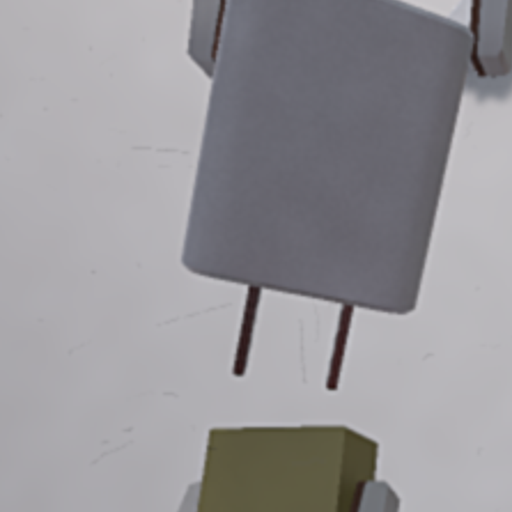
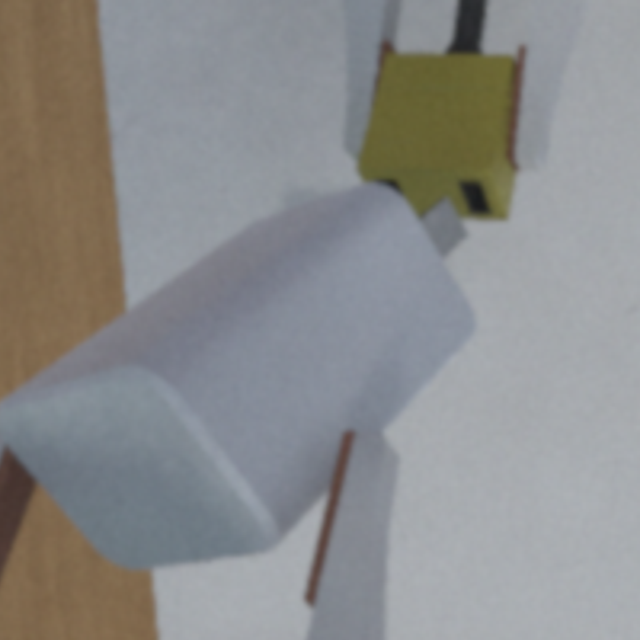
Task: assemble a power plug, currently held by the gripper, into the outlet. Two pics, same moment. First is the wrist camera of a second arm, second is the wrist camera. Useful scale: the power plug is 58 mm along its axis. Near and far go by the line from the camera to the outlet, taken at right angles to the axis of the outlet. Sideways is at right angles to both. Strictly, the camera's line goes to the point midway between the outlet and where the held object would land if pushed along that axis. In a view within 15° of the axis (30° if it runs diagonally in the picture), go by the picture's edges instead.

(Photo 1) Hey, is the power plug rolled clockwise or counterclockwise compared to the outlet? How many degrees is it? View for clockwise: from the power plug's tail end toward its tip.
29° counterclockwise

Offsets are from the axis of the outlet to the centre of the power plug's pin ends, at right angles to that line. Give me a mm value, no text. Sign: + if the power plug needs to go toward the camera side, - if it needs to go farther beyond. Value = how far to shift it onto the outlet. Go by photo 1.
-2.9

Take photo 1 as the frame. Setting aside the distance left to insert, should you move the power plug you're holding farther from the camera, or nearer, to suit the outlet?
Farther

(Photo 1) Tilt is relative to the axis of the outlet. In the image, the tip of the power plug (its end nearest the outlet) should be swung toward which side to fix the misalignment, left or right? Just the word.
right

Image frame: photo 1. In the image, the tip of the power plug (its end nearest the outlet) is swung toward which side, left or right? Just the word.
left

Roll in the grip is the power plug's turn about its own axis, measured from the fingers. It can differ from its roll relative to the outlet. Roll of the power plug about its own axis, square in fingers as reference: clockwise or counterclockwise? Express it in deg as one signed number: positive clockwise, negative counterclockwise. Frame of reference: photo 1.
-25

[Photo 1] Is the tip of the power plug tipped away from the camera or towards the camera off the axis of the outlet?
Away

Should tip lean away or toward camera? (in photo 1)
toward

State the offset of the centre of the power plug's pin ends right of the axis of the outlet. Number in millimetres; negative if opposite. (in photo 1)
-2.6

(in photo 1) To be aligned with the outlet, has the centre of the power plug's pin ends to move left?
No
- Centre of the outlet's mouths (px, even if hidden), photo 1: (298, 434)
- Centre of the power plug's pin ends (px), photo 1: (286, 378)
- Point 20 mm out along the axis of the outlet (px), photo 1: (313, 315)
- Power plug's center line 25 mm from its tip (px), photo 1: (317, 221)
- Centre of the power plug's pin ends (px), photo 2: (423, 226)
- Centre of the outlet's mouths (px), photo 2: (433, 197)
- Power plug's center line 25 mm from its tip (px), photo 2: (318, 317)
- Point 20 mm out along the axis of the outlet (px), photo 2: (409, 309)
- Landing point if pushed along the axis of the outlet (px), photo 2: (433, 181)
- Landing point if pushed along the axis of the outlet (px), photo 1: (279, 429)
